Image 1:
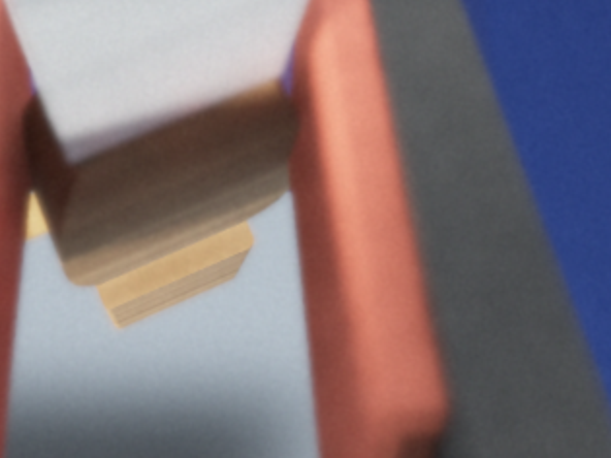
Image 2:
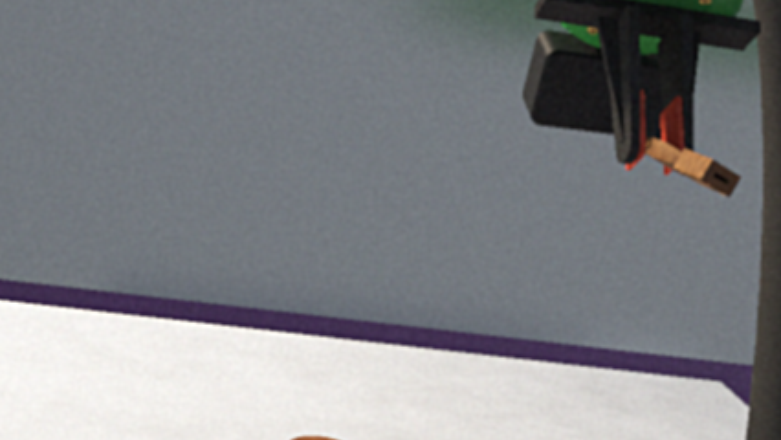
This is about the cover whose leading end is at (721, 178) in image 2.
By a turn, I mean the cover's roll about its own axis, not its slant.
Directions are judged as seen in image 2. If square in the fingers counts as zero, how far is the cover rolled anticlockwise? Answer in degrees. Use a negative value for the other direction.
-23

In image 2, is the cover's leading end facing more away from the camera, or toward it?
Toward
